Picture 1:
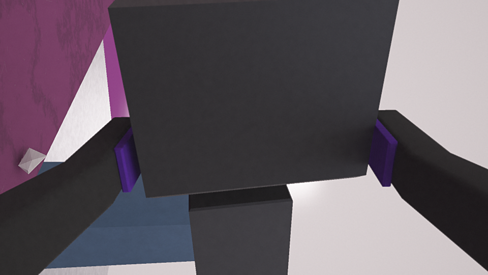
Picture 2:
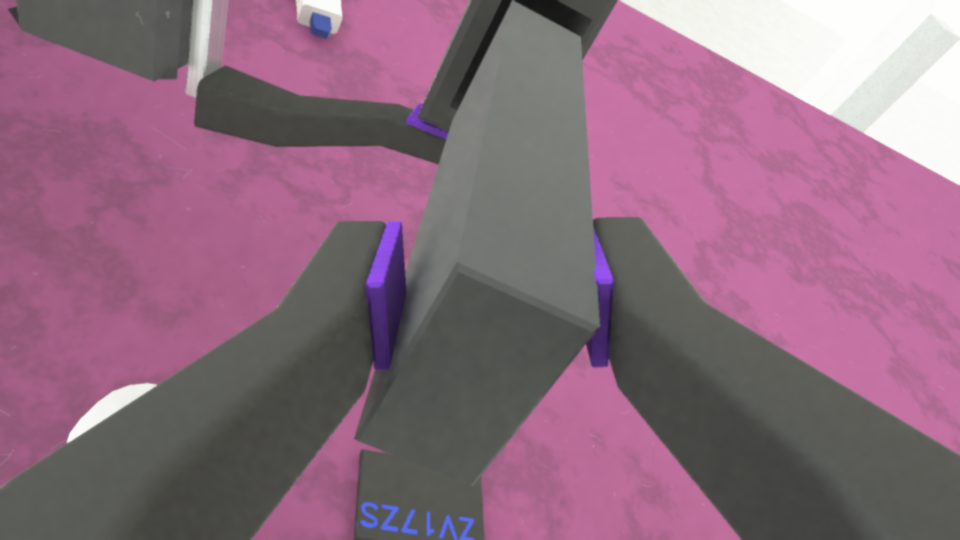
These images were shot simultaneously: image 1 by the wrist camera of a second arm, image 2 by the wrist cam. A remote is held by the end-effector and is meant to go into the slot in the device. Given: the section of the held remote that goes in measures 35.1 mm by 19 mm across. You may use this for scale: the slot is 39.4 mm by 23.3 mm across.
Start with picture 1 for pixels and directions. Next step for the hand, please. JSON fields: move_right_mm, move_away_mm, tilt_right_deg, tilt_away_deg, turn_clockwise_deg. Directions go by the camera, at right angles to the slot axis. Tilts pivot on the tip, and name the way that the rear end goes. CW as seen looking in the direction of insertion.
{"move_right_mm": -0.1, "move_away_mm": 0.4, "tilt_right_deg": 0, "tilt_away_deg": 0, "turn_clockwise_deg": 0}

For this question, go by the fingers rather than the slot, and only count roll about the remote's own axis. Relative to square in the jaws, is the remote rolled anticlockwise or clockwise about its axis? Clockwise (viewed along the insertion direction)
clockwise

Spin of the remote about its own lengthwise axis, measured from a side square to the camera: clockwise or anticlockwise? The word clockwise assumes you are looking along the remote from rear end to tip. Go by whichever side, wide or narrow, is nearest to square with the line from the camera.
clockwise

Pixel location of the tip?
[238, 187]

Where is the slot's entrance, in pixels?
[236, 158]

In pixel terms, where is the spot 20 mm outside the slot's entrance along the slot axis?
[238, 204]

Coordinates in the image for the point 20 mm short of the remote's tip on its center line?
[239, 228]

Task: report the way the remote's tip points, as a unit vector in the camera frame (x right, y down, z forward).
[-0.01, -0.86, -0.51]

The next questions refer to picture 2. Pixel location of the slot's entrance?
[517, 65]

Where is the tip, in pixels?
[514, 79]

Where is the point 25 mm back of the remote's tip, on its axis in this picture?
[507, 118]

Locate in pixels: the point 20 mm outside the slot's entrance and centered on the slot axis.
[513, 91]

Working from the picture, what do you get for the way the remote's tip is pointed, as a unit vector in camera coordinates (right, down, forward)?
[0.09, -0.58, 0.81]

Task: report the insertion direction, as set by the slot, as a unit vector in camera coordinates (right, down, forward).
[0.10, -0.57, 0.82]

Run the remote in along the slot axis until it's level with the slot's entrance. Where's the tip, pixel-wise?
[516, 64]

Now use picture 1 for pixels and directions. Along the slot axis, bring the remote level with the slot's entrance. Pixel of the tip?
[237, 159]
